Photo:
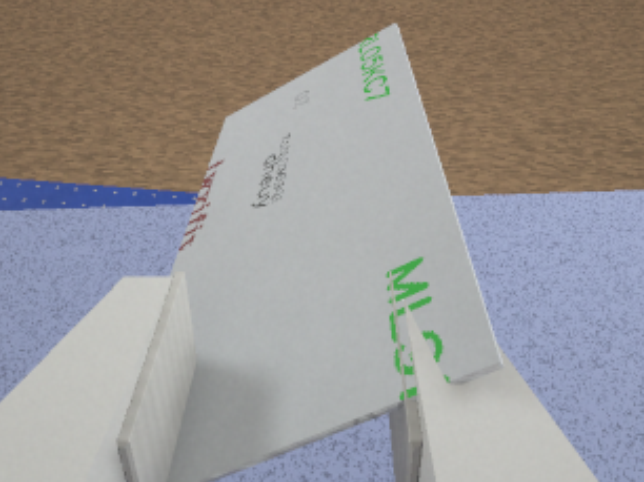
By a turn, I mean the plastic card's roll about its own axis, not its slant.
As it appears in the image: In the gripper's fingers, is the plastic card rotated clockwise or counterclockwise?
Counterclockwise
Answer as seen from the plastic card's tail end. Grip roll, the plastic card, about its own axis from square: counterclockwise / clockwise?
Counterclockwise
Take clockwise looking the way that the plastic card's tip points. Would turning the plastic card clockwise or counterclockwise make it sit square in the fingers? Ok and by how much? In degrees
Clockwise, 32°
